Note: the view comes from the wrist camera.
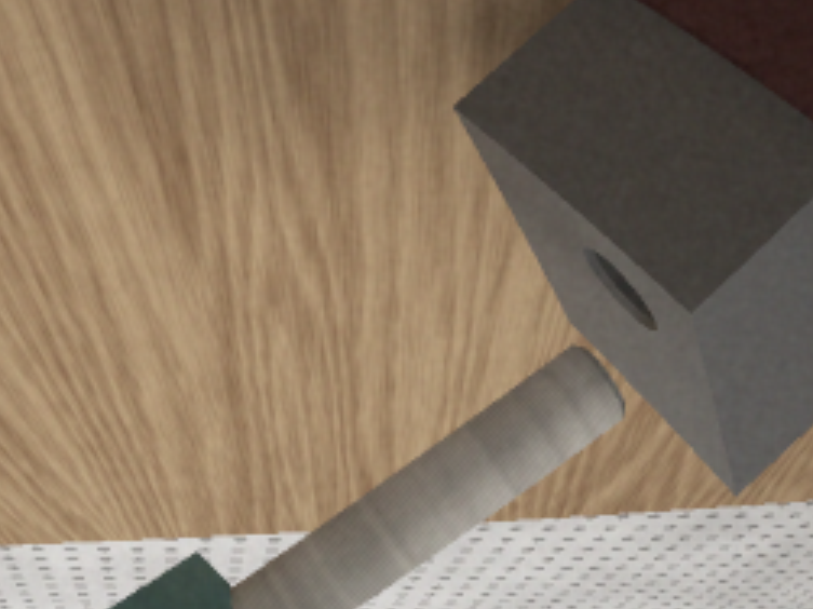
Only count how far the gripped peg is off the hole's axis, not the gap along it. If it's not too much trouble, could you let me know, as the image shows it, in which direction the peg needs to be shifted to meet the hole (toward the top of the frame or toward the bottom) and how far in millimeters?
Toward the top of the frame, 6 mm
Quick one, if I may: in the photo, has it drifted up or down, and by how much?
Down, 6 mm
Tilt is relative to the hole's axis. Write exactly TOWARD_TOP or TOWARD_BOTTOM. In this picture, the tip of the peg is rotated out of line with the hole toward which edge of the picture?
TOWARD_BOTTOM
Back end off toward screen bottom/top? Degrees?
Toward screen top, 5°
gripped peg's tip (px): (603, 377)
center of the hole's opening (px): (619, 288)
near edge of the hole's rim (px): (625, 281)
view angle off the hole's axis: 79°
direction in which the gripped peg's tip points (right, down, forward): [0.80, -0.58, -0.18]
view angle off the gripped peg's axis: 79°
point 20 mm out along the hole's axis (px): (496, 399)
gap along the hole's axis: 8 mm
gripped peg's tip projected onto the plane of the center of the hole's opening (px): (653, 332)
